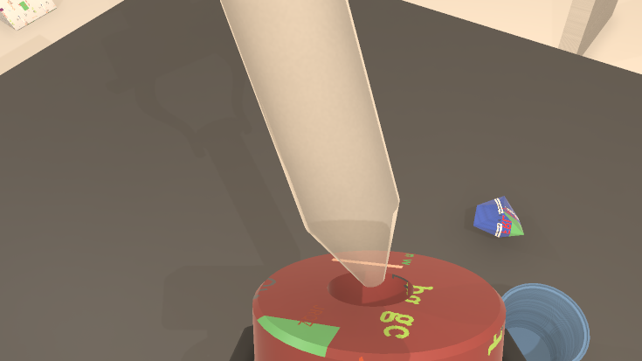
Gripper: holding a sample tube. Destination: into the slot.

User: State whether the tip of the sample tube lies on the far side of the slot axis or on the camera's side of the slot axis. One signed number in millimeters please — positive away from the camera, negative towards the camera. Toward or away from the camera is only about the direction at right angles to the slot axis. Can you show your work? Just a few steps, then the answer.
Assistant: Tip at x=373, y=279, slot at x=370, y=287
Gap along the axis ≈ 5.7 mm
Pushed straight in, it lands at x=373, y=301
Its miss has a component of 13.9 px towards the camera
Scale that way ≈ 1.62 px/mm
Offset = 13.9 / 1.62 = 8.6 mm
Answer: -8.6

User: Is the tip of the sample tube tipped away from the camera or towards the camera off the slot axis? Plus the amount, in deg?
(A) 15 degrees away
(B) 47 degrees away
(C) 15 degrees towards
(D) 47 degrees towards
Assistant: A

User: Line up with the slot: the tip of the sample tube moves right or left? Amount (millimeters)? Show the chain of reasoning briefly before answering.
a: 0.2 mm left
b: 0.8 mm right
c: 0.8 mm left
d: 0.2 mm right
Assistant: Tip at x=373, y=279, slot at x=370, y=287
Gap along the axis ≈ 5.7 mm
Pushed straight in, it lands at x=373, y=301
Its miss has a component of 3.0 px right
Scale that way ≈ 3.84 px/mm
Offset = 3.0 / 3.84 = 0.8 mm
Answer: c

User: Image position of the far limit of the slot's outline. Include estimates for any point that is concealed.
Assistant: x=370, y=271

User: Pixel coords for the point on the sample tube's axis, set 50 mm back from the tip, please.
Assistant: x=311, y=84

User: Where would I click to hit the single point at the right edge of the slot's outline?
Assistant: x=413, y=288

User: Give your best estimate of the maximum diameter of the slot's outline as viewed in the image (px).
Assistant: 87 px

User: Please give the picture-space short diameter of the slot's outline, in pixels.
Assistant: 35 px

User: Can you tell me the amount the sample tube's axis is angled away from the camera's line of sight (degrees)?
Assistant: 54 degrees

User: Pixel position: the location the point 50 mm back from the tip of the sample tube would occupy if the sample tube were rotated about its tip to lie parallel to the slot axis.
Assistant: x=376, y=71
